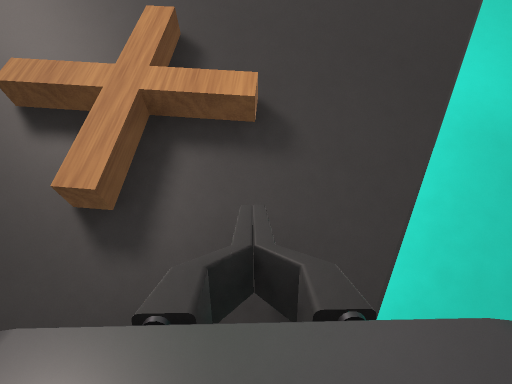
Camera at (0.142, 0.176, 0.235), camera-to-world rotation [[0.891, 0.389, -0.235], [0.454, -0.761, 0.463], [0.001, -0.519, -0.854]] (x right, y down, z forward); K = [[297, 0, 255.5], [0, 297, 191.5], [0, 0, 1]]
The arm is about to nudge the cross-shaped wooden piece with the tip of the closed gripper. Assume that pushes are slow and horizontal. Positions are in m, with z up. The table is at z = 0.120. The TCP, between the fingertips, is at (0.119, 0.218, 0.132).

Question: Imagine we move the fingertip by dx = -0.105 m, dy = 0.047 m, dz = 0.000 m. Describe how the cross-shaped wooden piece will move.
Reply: It slides along with almost no turn.
